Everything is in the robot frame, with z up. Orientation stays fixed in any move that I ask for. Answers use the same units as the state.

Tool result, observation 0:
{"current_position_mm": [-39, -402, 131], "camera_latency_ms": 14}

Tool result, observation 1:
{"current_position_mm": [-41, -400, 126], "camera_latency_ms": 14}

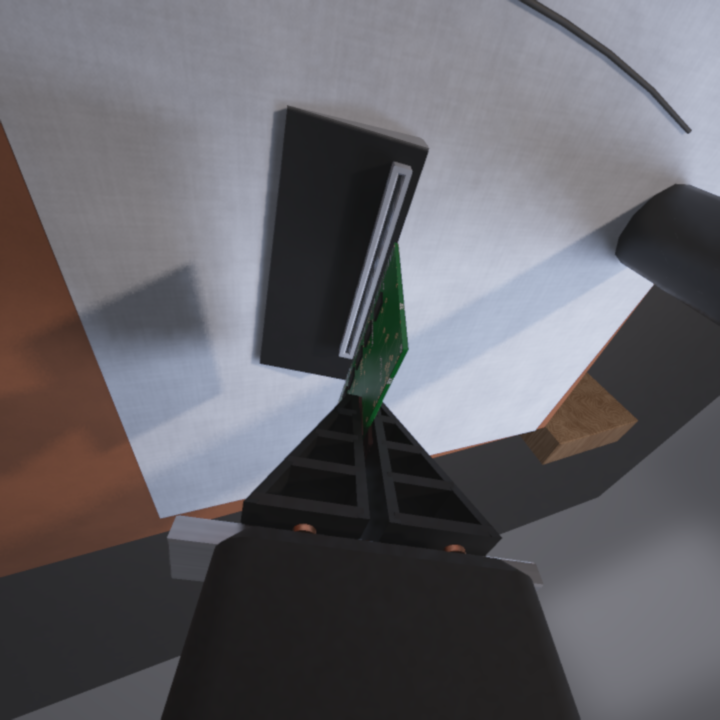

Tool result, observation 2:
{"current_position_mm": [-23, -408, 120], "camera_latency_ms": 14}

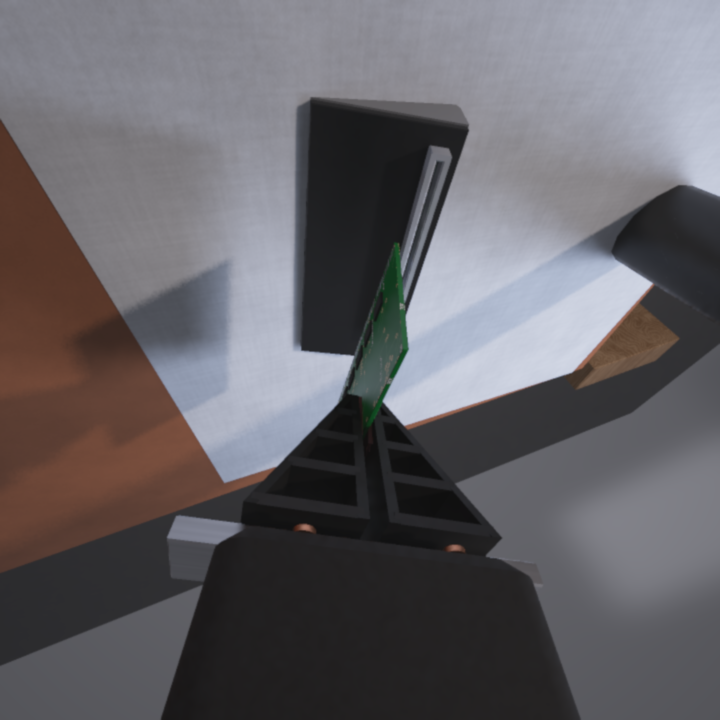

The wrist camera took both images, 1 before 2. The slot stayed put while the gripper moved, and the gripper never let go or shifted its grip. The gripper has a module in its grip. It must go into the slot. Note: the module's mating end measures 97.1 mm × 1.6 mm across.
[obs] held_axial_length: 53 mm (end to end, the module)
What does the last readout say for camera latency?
14 ms
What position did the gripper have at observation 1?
[-41, -400, 126]
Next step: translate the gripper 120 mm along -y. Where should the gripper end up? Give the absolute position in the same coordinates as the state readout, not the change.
[-23, -528, 120]
